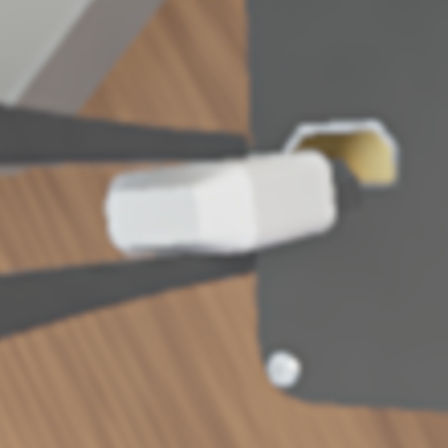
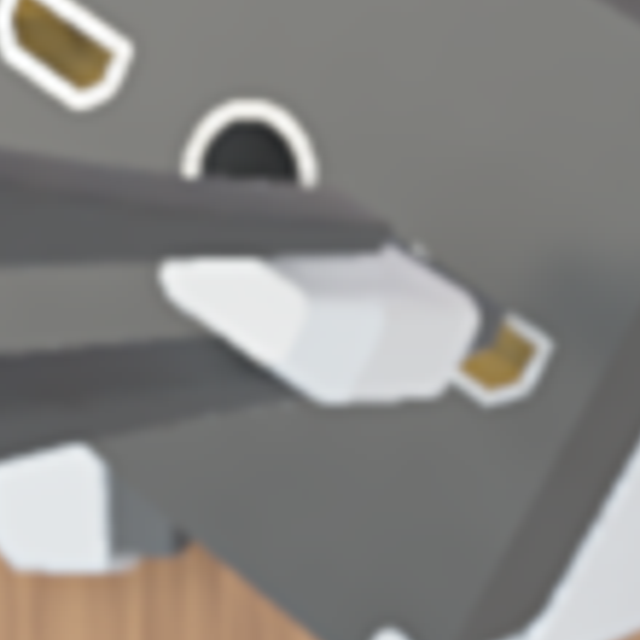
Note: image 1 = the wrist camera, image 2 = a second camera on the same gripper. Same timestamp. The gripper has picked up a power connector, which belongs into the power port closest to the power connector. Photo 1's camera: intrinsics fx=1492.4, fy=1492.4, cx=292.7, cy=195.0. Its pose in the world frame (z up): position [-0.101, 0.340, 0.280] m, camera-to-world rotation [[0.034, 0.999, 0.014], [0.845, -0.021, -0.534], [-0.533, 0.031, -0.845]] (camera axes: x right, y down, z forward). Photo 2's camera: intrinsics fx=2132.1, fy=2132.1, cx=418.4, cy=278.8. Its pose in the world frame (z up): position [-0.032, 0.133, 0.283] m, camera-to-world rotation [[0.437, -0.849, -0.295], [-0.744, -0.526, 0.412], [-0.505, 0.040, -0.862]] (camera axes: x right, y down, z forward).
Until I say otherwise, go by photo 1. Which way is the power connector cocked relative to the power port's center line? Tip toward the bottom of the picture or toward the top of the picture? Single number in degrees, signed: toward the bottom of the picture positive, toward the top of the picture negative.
-5

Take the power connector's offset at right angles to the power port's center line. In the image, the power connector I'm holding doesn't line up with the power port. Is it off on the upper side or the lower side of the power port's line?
lower

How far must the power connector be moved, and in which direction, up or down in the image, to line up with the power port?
4.4 mm up

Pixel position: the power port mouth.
[339, 156]

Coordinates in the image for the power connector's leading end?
[310, 186]

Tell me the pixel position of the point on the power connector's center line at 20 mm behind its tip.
[234, 201]

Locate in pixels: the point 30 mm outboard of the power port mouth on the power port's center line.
[229, 158]

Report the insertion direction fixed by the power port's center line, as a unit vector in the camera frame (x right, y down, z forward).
[0.53, -0.03, 0.85]

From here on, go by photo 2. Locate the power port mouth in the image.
[461, 332]

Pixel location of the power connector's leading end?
[430, 300]

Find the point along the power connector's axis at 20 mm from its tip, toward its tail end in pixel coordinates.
[336, 297]

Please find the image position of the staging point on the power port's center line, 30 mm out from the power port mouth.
[310, 351]

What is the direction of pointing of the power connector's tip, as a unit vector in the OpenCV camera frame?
[0.46, 0.02, 0.89]

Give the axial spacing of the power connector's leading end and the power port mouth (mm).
9.8

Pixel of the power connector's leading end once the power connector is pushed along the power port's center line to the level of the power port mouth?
[475, 295]

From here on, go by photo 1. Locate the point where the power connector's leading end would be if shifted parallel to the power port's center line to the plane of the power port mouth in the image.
[343, 184]

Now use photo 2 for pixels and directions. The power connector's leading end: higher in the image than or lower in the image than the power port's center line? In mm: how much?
3.8 mm higher

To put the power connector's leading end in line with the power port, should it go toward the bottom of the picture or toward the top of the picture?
Down
